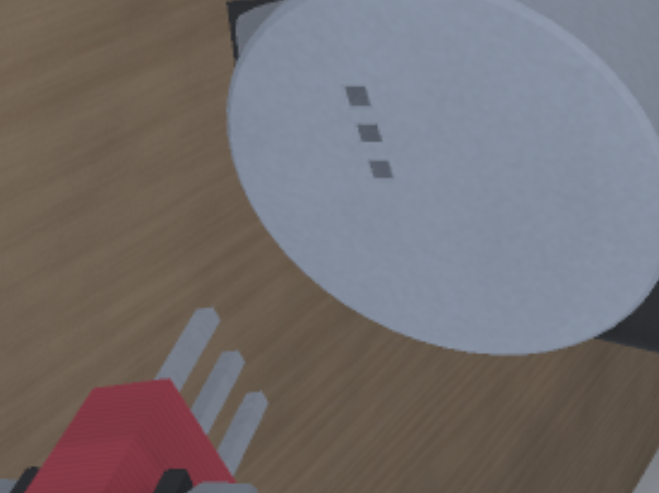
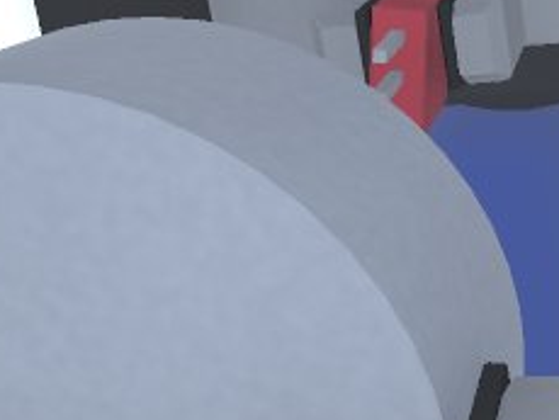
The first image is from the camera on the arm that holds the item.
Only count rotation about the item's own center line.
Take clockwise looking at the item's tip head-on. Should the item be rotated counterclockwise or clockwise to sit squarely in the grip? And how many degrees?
Counterclockwise, 11°
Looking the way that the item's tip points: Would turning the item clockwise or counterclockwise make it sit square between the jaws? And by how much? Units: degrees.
Clockwise, 11°
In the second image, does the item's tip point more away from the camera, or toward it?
Toward
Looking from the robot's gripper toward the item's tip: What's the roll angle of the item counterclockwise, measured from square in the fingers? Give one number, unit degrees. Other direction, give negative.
11
